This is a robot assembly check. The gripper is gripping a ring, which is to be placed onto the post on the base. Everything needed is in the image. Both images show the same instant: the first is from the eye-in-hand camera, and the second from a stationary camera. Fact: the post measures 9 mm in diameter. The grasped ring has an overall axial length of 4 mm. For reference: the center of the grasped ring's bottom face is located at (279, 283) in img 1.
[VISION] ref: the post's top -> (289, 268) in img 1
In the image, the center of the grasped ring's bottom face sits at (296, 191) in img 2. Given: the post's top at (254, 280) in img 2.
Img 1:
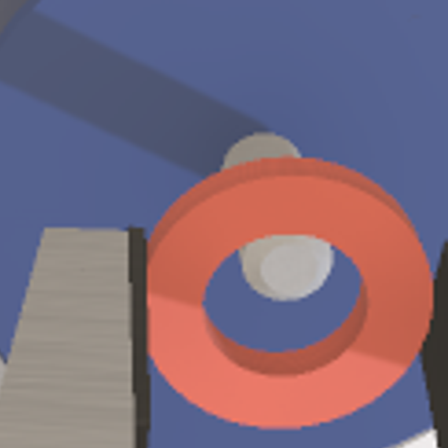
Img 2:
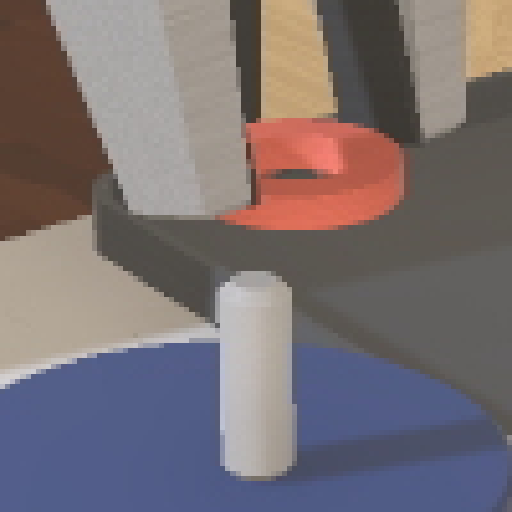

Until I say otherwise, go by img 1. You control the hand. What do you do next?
Shift the ring 5.3 mm away from the viewer. Then slide it straight on.
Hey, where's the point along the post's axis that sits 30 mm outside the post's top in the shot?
(332, 429)
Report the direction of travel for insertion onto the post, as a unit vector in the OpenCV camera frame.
[0.09, -0.44, 0.89]
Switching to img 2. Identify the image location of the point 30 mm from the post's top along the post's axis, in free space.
(250, 51)
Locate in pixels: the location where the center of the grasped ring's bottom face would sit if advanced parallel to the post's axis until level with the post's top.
(297, 283)
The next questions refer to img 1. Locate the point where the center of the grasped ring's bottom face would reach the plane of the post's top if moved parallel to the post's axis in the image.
(265, 226)
